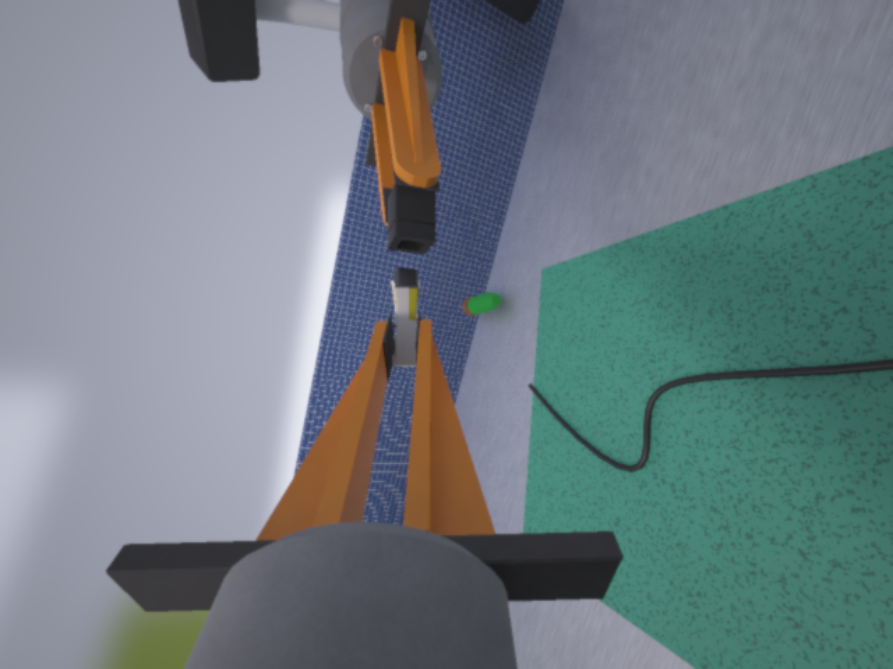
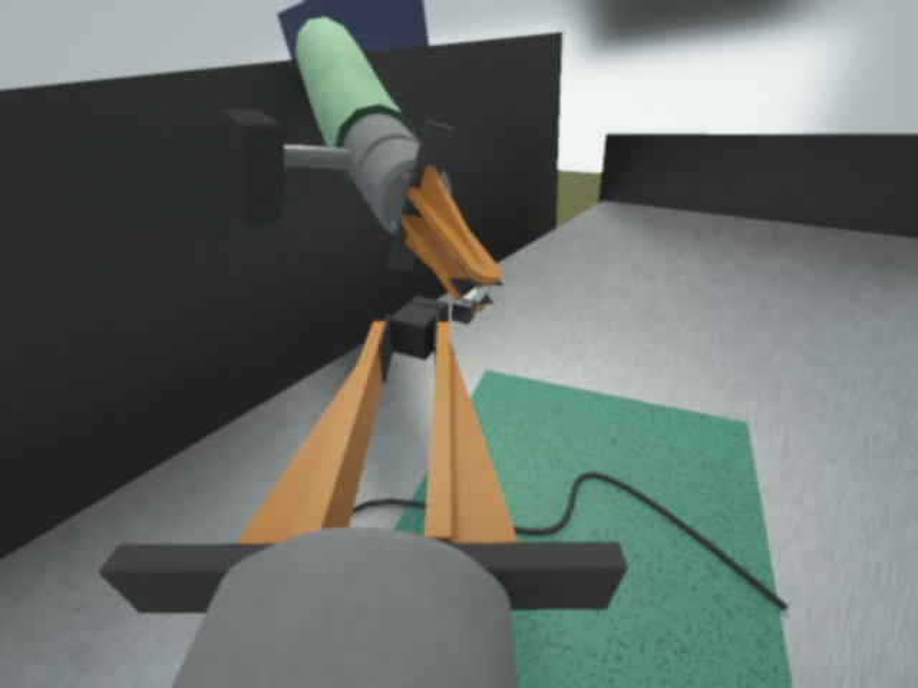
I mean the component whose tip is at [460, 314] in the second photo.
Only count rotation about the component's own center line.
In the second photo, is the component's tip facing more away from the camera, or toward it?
Toward
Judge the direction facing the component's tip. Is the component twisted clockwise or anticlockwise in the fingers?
Anticlockwise
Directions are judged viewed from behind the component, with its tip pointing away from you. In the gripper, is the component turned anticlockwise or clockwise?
Clockwise
